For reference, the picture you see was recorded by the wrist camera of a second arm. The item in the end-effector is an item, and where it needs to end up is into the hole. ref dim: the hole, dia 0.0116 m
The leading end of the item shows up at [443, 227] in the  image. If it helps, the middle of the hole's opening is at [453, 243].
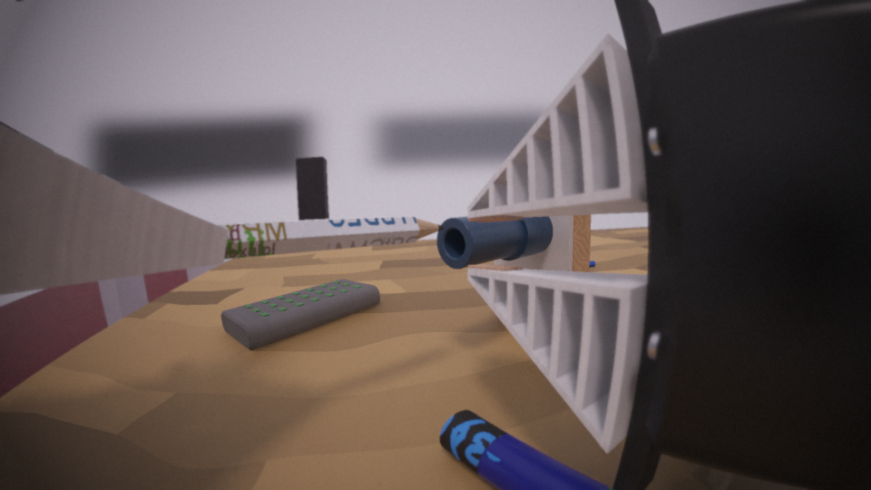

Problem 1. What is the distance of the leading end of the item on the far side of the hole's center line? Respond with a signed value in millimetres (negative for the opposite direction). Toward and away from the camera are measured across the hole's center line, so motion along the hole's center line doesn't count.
-5.3
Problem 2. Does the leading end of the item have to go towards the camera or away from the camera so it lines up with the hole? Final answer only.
away
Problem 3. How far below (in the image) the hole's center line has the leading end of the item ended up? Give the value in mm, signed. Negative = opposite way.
-6.6
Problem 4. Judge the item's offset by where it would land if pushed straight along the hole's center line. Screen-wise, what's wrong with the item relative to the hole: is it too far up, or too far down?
It's too far up on the screen.
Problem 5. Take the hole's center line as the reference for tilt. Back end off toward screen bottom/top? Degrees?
Toward screen top, 3°
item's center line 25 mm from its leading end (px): [385, 230]
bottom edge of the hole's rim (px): [455, 258]
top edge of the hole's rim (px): [451, 229]
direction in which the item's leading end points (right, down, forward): [0.76, -0.07, 0.64]
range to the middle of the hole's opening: 13.4 cm
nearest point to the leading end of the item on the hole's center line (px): [437, 246]
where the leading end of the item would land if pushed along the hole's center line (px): [460, 225]
